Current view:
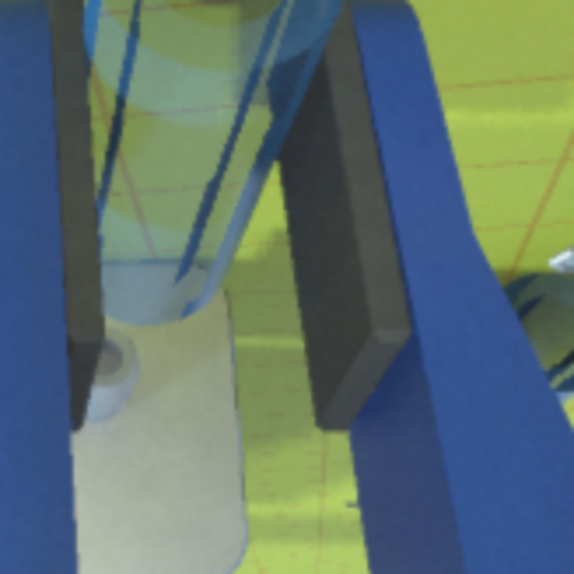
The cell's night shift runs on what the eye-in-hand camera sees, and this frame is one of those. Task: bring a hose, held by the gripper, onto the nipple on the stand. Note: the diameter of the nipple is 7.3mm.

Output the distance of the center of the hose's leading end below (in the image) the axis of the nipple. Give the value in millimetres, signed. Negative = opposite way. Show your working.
Leading end at (142, 243), nipple at (103, 356)
Gap along the axis ≈ 29.3 mm
Pushed straight on, it lands at (110, 340)
Its miss has a component of 16.4 px up in the image
Scale that way ≈ 10.71 px/mm
Offset = 16.4 / 10.71 = 1.5 mm
=> -1.5

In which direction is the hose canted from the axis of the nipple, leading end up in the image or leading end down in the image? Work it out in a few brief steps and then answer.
Leading end at (142, 243)
30 mm back along its center line: (200, 30)
If it were straight, that would be at (199, 75)
The difference has a component of 45.9 px up in the image
At about 16.7 px/mm, that's 45.9 / 16.7 = 2.7 mm
Its rear end leans asin(2.7 / 30) = 5° that way, so its leading end points down in the image
=> down

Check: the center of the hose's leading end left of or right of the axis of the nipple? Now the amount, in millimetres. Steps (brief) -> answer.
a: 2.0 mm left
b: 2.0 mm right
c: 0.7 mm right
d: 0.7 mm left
Leading end at (142, 243), nipple at (103, 356)
Gap along the axis ≈ 29.3 mm
Pushed straight on, it lands at (110, 340)
Its miss has a component of 7.8 px right
Scale that way ≈ 10.92 px/mm
Offset = 7.8 / 10.92 = 0.7 mm
=> c

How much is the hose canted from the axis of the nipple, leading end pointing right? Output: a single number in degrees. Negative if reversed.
-1

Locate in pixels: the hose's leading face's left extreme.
(54, 243)

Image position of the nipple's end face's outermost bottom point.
(104, 387)

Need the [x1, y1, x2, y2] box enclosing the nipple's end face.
[72, 326, 134, 387]

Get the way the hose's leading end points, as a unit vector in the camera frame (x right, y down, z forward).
[0.02, 0.45, 0.89]

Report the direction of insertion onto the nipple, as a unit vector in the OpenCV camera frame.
[0.03, 0.37, 0.93]

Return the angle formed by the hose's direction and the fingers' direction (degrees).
85
